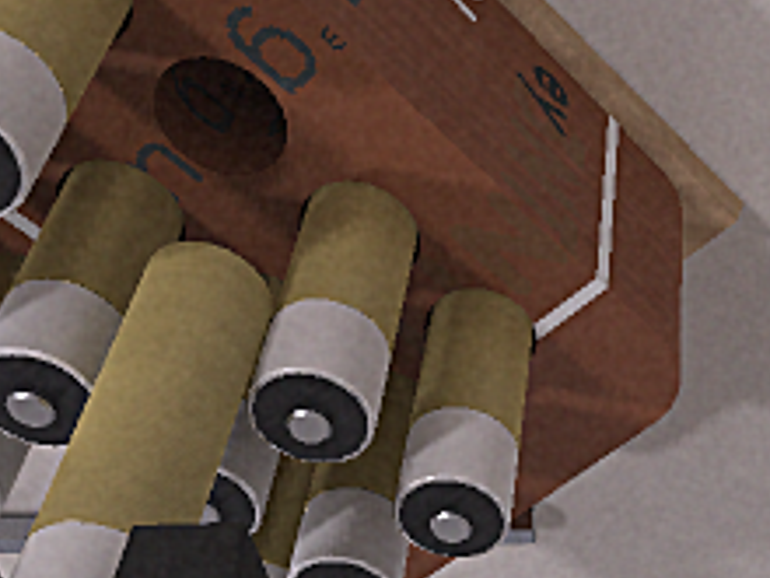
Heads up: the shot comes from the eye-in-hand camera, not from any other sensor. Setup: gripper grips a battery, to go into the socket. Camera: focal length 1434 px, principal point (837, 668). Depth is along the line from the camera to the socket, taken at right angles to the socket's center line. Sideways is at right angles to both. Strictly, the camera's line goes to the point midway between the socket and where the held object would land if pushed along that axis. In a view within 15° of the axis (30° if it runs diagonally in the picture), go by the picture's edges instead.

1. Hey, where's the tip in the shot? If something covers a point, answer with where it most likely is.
(210, 289)
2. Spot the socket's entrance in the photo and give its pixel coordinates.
(221, 118)
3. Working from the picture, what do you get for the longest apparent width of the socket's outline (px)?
144
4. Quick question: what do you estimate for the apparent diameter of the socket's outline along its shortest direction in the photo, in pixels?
106
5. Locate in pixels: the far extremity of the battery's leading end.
(194, 328)
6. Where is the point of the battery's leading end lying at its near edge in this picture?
(227, 248)
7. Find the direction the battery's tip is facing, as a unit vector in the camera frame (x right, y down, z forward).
[-0.04, -0.78, 0.63]
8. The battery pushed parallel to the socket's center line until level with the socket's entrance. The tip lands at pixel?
(246, 193)
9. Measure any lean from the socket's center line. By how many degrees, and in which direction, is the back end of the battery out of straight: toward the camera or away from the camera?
2°, away from the camera
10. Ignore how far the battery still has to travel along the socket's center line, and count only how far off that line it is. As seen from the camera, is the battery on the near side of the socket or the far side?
far
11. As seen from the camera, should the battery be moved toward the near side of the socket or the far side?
near
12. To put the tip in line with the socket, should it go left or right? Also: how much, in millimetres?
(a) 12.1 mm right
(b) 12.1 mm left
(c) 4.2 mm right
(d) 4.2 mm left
d
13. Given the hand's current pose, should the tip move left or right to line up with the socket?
left
